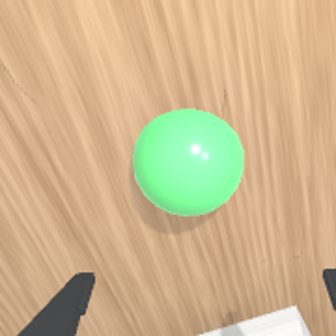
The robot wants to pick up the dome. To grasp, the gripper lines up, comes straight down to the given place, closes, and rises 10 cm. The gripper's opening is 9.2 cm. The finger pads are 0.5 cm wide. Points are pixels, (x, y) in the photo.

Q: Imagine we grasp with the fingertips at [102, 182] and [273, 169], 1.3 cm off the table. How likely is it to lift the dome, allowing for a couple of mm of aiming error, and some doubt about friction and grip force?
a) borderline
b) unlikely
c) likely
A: a
